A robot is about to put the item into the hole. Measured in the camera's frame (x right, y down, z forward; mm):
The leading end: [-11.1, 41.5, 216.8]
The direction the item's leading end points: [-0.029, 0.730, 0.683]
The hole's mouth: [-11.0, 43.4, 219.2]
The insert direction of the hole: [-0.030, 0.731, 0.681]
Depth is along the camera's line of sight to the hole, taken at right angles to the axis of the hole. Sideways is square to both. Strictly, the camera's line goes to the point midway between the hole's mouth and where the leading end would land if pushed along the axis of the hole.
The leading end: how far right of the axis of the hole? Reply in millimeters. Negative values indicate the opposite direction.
0

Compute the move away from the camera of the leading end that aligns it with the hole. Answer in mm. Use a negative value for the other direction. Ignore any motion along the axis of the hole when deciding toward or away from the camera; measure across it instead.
0

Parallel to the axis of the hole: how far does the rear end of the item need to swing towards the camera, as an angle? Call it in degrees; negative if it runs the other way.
0
